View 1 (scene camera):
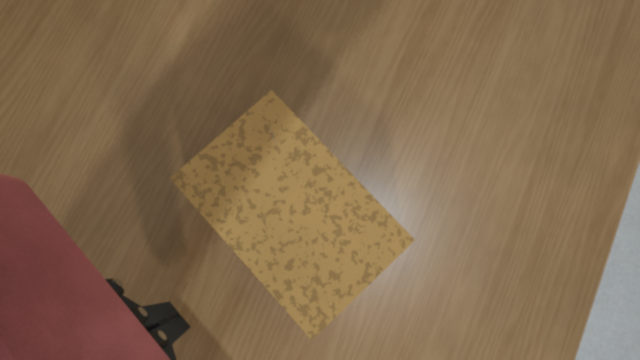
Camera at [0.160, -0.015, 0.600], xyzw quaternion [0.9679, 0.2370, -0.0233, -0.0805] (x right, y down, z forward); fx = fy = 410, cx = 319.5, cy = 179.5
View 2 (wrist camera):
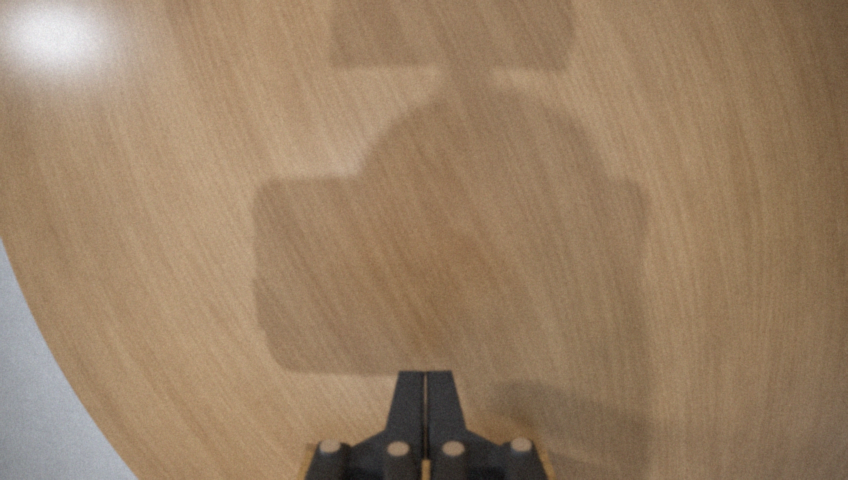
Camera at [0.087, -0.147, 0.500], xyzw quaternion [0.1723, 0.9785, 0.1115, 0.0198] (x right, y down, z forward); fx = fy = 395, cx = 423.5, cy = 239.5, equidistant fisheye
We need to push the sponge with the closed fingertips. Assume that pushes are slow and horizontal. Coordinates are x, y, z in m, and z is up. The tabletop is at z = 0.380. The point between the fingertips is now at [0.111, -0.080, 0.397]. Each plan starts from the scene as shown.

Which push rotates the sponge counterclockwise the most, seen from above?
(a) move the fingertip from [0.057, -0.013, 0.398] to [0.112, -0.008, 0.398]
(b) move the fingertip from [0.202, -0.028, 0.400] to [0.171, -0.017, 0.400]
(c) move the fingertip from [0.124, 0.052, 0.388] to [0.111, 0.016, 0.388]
(c)

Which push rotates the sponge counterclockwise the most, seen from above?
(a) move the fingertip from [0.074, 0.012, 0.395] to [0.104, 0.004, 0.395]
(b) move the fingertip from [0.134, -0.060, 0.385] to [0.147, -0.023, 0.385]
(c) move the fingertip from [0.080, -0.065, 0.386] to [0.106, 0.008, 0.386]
(b)

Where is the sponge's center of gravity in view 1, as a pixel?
[292, 211]
